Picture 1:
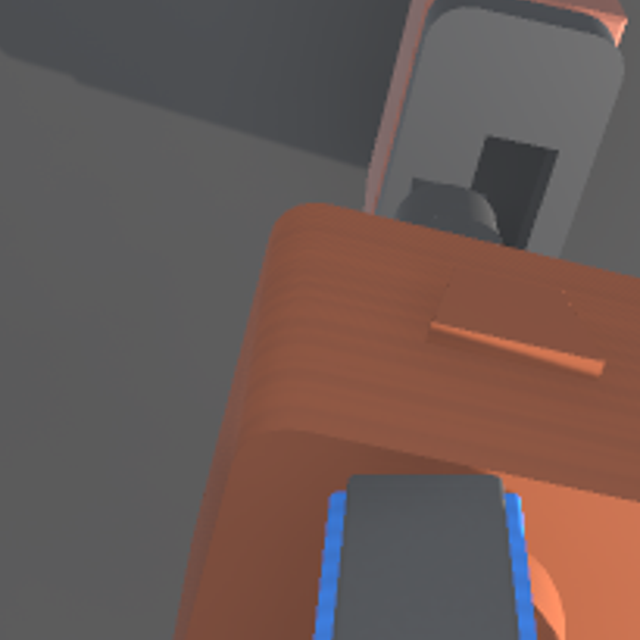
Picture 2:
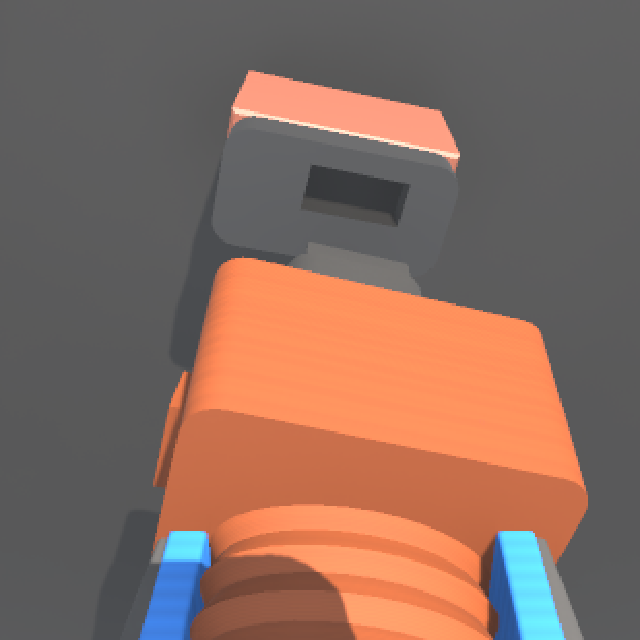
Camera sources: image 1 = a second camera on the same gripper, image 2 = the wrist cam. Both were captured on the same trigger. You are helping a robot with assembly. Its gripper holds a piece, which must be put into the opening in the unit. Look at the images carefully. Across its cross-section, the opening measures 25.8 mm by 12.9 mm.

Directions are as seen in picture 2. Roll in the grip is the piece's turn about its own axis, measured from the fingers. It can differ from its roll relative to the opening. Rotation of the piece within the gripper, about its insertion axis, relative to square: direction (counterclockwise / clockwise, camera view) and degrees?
clockwise, 15°
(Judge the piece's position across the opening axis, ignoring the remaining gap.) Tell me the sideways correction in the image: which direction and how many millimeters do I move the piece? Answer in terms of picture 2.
Right, 1.9 mm
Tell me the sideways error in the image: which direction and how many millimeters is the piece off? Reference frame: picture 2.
Left, 1.9 mm
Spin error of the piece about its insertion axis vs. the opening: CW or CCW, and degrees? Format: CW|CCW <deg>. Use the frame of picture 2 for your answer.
CW 2
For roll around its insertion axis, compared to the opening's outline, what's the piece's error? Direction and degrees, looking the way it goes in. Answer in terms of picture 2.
Clockwise 2°
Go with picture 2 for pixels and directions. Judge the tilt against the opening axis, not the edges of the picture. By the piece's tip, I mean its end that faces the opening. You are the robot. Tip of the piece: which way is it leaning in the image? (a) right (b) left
a
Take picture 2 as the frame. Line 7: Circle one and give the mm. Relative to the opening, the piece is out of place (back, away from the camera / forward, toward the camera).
Back, away from the camera, 13.1 mm
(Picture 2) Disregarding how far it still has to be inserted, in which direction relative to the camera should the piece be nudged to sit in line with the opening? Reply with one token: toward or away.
toward
